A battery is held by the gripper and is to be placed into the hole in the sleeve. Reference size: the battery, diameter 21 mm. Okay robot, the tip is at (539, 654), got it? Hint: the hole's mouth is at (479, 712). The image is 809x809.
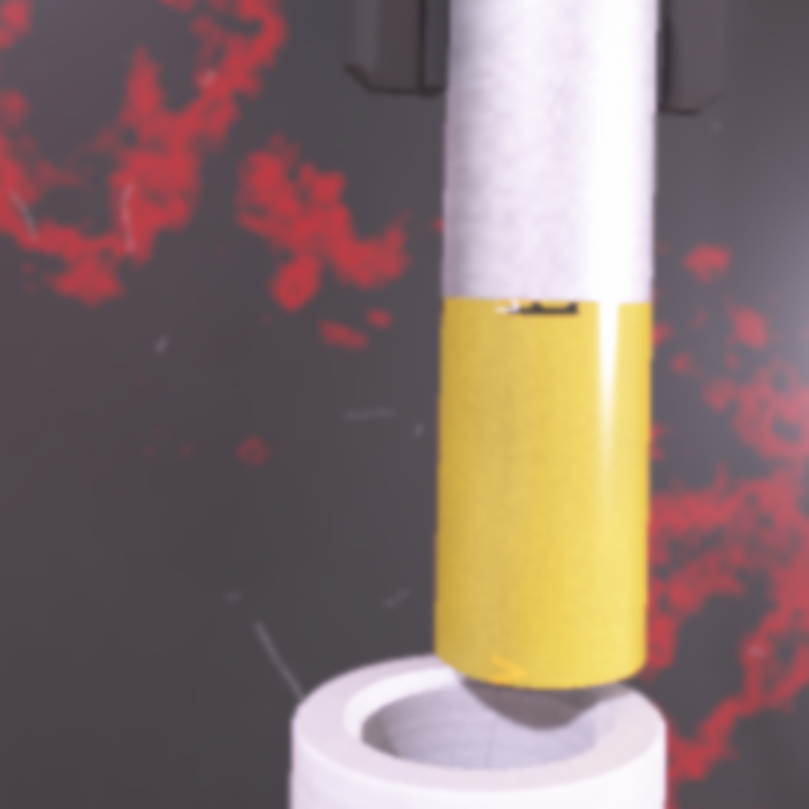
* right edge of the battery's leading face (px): (643, 657)
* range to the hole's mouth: 10.8 cm
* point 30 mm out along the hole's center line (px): (486, 384)
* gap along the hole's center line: 2.2 mm
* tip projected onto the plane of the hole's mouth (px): (538, 676)

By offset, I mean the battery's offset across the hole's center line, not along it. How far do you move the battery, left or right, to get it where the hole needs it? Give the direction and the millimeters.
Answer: 5.6 mm left

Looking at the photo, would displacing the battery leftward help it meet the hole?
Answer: Yes

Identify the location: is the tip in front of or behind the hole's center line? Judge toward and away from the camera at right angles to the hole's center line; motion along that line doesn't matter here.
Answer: behind
